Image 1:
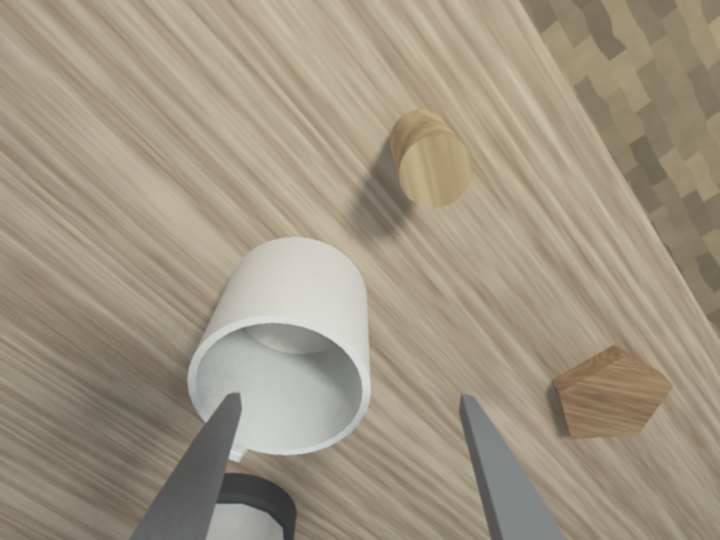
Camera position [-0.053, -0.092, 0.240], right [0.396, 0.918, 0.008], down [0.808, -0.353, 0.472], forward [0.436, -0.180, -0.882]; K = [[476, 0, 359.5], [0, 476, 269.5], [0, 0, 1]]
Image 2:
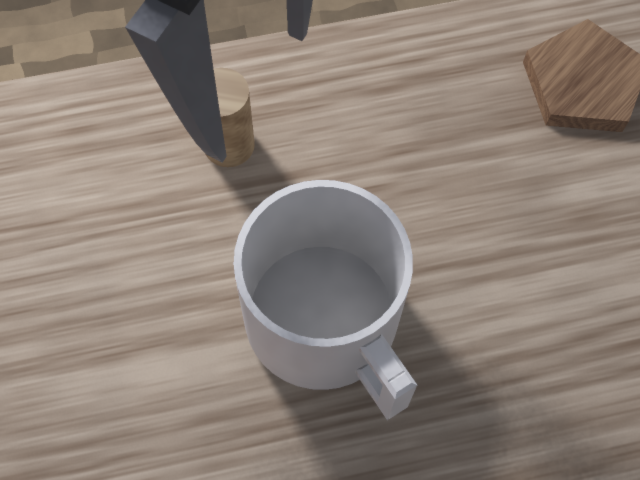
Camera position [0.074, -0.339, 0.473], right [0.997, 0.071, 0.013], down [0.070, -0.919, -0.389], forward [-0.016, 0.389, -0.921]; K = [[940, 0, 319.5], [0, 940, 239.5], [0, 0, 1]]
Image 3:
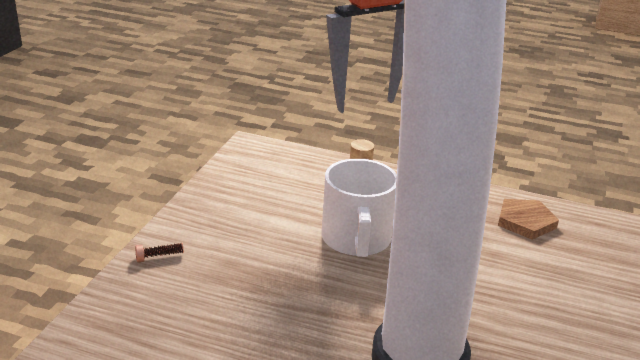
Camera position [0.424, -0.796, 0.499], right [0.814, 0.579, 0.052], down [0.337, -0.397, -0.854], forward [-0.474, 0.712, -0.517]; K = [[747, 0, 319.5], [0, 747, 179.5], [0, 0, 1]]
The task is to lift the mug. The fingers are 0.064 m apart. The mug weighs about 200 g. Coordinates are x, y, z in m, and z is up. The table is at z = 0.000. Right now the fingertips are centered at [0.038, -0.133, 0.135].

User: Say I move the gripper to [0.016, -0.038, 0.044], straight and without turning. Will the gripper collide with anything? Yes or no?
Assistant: Yes
